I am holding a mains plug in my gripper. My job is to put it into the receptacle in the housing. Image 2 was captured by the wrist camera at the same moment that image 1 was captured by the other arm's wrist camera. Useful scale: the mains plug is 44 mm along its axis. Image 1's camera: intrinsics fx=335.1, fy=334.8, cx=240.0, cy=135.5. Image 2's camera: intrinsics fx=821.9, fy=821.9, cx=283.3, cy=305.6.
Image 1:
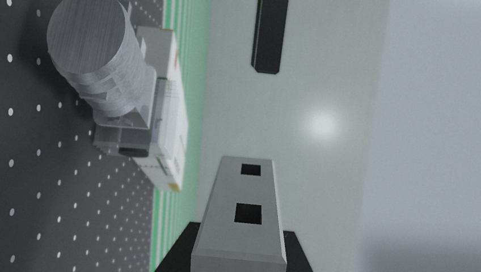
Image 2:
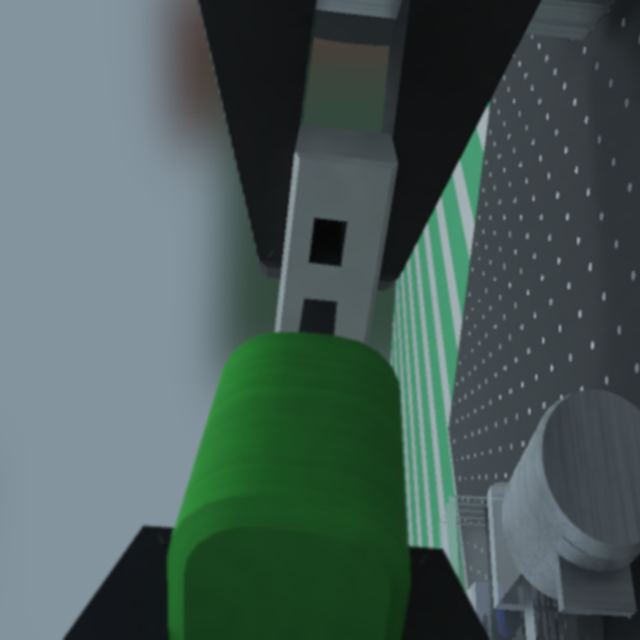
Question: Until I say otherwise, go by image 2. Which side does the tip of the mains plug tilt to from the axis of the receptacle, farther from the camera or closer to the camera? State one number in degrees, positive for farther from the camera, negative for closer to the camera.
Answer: -3

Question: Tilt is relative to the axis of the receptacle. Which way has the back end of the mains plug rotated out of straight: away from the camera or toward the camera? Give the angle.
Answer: Away from the camera, 3°
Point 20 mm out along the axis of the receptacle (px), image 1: (258, 100)
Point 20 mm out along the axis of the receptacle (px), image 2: (315, 370)

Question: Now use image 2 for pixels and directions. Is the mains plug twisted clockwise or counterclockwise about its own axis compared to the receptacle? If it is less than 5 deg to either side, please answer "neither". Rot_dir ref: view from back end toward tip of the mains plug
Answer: neither

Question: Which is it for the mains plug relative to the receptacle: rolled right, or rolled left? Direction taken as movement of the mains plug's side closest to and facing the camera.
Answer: Left
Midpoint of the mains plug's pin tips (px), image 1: (261, 70)
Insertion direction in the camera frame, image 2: [0.06, -0.41, 0.91]
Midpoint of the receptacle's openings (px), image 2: (318, 308)
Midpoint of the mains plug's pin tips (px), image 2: (312, 396)
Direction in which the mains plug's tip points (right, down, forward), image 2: [0.10, -0.46, 0.88]
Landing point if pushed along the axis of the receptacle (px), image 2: (317, 310)
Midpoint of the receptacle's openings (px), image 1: (249, 188)
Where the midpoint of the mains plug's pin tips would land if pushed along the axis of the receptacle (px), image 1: (250, 187)
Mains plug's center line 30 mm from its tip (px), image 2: (292, 571)
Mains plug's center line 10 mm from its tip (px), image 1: (267, 18)
